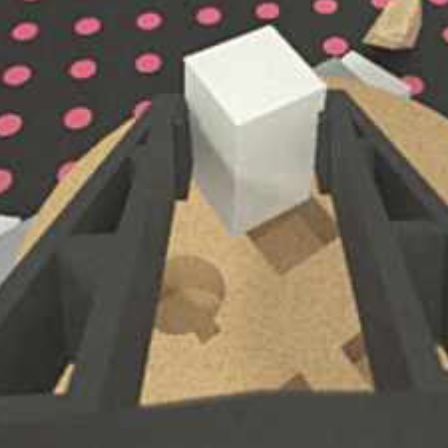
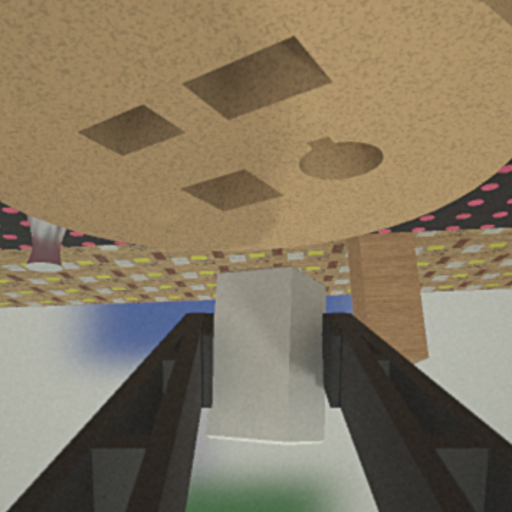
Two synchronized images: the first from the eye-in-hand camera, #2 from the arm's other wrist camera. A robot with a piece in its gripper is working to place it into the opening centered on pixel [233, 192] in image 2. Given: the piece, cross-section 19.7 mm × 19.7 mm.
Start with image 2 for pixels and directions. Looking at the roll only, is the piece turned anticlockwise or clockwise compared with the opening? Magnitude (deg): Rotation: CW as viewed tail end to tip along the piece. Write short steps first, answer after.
Across its tip, its midline runs from [240, 280] to [307, 274]
Matched to the opening, that would run from [241, 280] to [307, 274]
So it's rolled about 2° clockwise
So: Clockwise, 2°
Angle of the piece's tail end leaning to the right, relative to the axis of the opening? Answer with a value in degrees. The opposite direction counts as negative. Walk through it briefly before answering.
Tip at [273, 277]
30 mm back along its center line: [267, 406]
If it were straight, that would be at [278, 406]
The difference has a component of 10.4 px to the left
At about 4.39 px/mm, that's 10.4 / 4.39 = 2.4 mm
Its tail end leans asin(2.4 / 30) = 5° that way, so its tip points to the right
So: -5
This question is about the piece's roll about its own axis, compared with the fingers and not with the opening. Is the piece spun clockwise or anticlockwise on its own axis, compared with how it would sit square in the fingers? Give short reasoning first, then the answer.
Across its tip, its midline runs from [240, 280] to [307, 274]
Square in the fingers, that would run from [235, 275] to [310, 279]
So it's rolled about 31° anticlockwise
So: Anticlockwise
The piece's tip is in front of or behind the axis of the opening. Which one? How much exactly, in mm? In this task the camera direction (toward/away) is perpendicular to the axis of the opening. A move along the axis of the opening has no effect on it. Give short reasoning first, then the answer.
Image 2: tip at [273, 277], opening at [233, 192]
Image 1: tip at [248, 187], opening at [289, 225]
Let g be the gap along the axis, d the offset away from image 2's camera, and s the offset to the right in image 2
s ≈ 9.6 mm
In image 2 it looks 21.0 mm out along the axis: 0.92 g + 0.4 d - 0.01 s = 21.0
In image 1 it looks 8.4 mm out along the axis: 0.53 g + 0.84 d - 0.06 s = 8.4
Solving: g = 25.2 mm, d = -5.2 mm
So: In front, 5.2 mm
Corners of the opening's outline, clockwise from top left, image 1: [233, 217], [297, 178], [345, 232], [279, 277]
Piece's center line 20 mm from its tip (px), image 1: [251, 129]
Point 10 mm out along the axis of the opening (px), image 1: [289, 202]
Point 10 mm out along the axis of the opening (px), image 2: [233, 227]
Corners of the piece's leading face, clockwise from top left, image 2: [221, 271], [290, 265], [322, 283], [258, 288]
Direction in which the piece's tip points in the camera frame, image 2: [0.06, -0.95, 0.31]
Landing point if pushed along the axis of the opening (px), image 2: [269, 182]
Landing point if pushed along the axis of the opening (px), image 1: [252, 247]
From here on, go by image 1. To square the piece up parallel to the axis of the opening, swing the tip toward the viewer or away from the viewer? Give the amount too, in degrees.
Away, 1°
